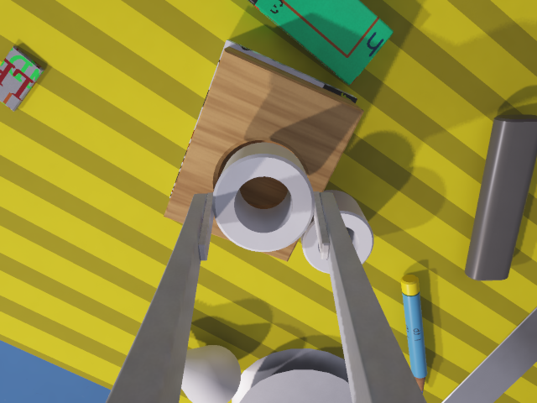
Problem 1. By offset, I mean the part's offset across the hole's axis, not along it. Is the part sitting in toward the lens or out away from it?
in
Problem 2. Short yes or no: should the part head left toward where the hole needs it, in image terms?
Yes
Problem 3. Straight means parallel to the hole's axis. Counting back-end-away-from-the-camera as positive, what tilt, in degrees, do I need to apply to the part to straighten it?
7 degrees
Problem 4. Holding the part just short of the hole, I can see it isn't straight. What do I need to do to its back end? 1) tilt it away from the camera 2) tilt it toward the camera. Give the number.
1
